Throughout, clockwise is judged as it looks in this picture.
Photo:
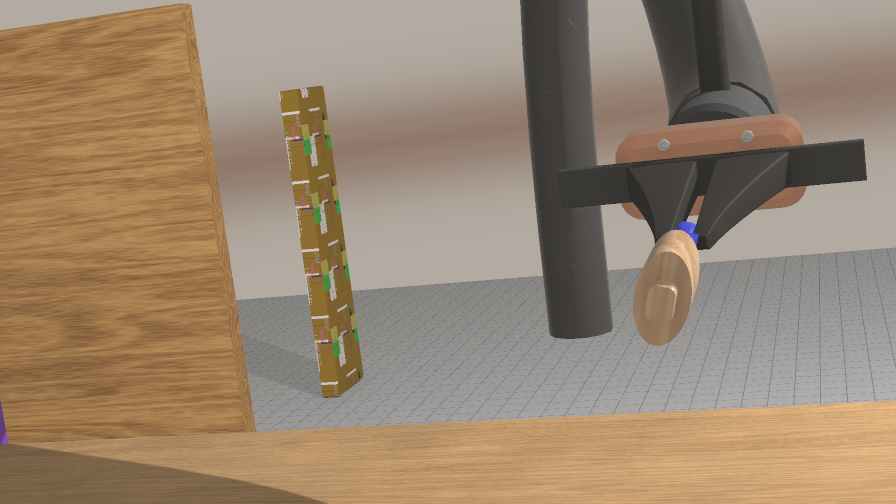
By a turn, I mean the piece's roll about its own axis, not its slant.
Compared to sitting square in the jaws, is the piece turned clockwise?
yes
